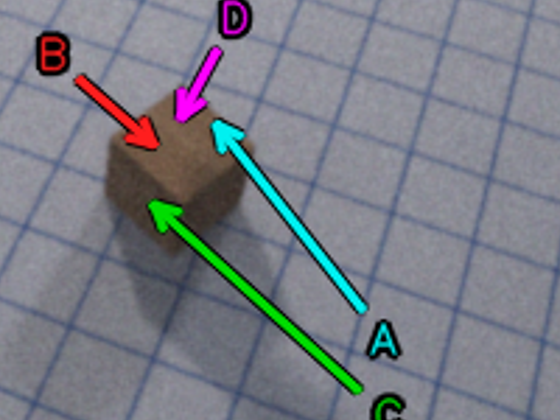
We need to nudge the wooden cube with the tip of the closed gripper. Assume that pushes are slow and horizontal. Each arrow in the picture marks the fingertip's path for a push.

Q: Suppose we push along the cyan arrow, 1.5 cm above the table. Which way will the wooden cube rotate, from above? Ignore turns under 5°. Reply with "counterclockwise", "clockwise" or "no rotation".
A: counterclockwise

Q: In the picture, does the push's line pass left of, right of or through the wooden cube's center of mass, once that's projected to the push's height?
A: Right of it

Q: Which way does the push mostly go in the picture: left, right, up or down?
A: up

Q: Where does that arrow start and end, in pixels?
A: From (361, 308) to (217, 125)
